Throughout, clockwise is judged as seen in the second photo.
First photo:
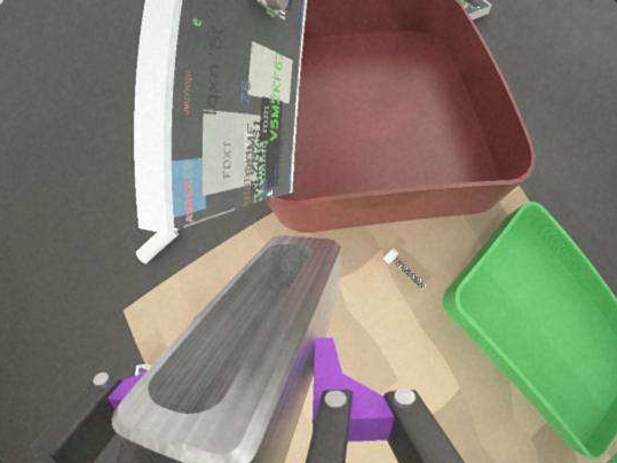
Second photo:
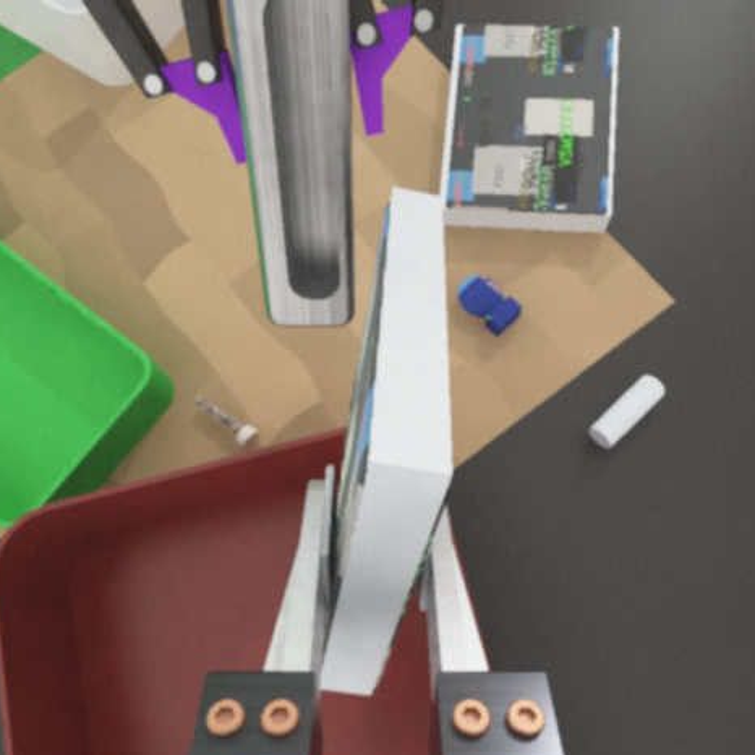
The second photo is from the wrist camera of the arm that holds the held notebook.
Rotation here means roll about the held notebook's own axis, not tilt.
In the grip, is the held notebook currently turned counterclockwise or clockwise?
clockwise
